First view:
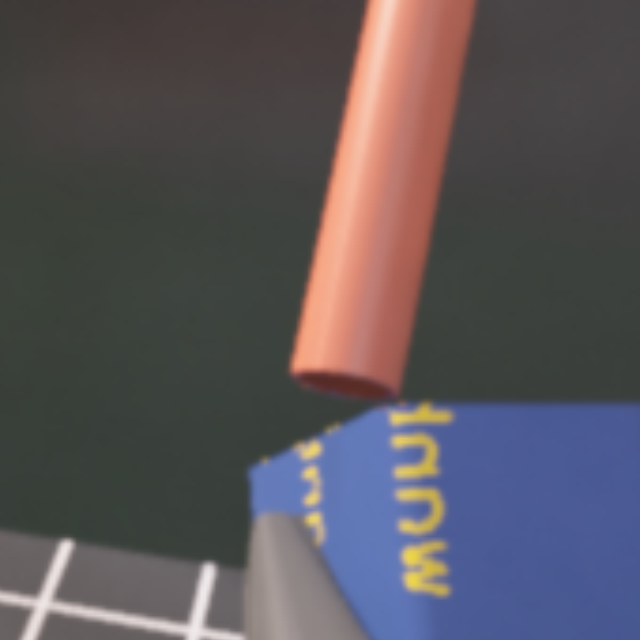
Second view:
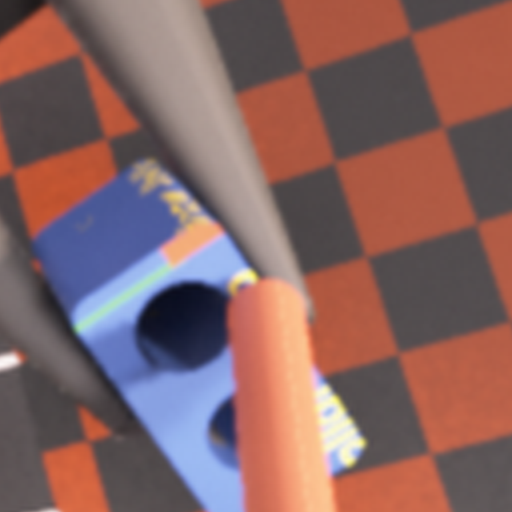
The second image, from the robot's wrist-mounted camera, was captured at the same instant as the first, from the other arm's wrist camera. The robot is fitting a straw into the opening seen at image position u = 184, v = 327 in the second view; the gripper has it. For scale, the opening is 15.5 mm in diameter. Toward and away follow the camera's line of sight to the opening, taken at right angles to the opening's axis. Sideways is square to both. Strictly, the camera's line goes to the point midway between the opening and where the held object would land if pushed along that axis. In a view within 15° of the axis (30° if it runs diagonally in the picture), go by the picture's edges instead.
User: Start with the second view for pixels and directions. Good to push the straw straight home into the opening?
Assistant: Not yet. Swing the straw's tail end 13 deg to the right and 9 deg toward the top of the picture, pivoting on its tip. Move the straw 10.1 mm to the left and 4.4 mm toward the bottom of the picture. Then push it straight in.
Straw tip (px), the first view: (344, 385)
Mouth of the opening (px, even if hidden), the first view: (463, 426)
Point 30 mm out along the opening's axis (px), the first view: (434, 143)
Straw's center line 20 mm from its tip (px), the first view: (380, 205)
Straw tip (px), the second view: (264, 311)
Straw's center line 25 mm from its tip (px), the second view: (275, 400)
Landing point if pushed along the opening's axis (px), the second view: (255, 300)
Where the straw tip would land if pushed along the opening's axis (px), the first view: (348, 430)
